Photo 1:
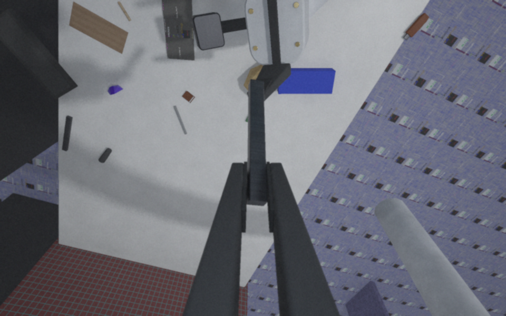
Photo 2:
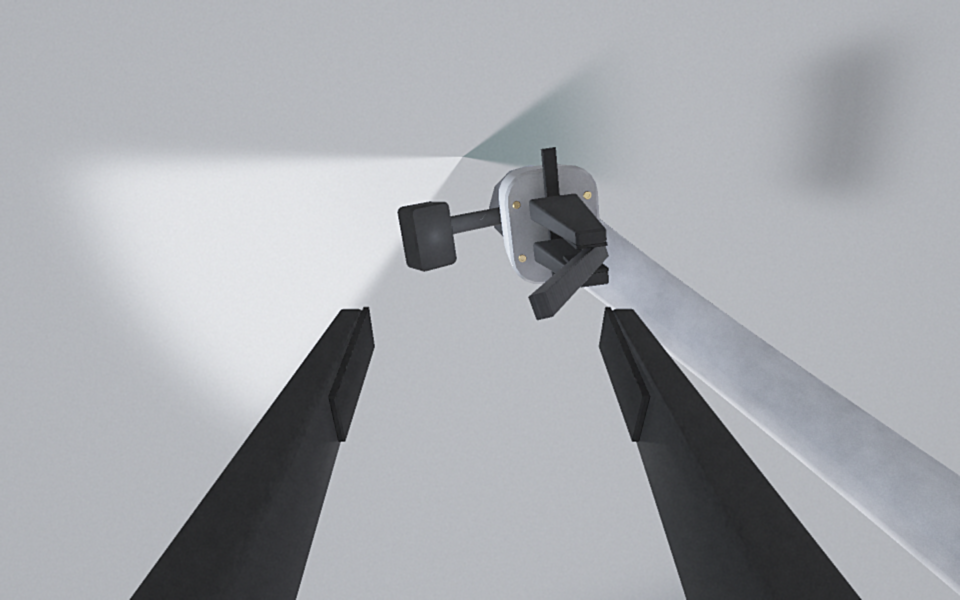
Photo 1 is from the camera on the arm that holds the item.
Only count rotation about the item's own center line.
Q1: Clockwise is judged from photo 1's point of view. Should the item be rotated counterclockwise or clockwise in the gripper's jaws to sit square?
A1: counterclockwise

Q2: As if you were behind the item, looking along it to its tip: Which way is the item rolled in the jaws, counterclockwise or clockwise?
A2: clockwise

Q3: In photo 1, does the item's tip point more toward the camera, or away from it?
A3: away

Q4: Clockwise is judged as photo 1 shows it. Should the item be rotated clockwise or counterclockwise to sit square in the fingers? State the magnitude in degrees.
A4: counterclockwise, 15°
